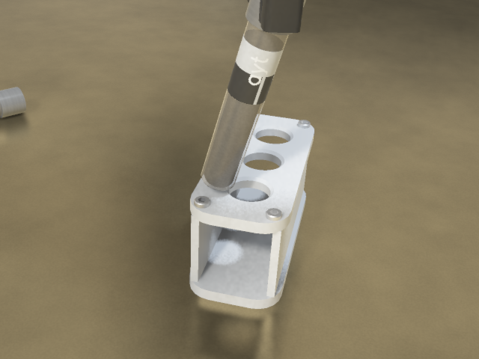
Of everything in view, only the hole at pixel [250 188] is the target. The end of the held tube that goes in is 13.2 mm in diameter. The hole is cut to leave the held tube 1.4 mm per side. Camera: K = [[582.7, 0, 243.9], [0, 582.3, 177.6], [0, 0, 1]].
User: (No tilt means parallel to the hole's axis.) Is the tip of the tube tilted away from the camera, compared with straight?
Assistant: Yes
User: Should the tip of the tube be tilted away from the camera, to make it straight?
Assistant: No
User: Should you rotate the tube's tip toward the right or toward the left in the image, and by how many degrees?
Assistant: Toward the right, 13°
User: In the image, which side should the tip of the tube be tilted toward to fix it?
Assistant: Right
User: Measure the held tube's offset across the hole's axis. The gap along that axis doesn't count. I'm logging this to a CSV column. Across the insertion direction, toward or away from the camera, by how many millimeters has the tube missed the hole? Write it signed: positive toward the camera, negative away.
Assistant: 1.5
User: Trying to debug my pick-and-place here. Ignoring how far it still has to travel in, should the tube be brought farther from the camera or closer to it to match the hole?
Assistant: Farther
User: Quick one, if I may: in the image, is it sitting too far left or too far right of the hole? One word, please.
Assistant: left
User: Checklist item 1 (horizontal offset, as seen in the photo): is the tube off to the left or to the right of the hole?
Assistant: Left
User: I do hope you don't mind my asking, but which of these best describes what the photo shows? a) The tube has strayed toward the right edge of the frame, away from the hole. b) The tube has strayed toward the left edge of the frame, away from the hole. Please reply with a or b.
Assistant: b
